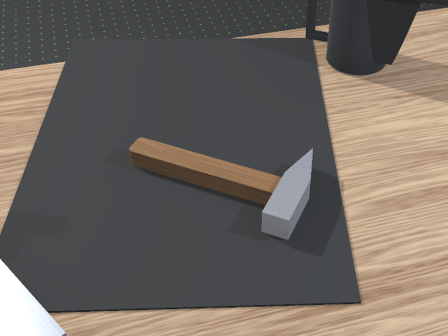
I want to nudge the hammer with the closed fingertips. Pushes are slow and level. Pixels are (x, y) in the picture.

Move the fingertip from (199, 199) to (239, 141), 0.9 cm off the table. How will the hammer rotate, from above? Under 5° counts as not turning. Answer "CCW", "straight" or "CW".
CW
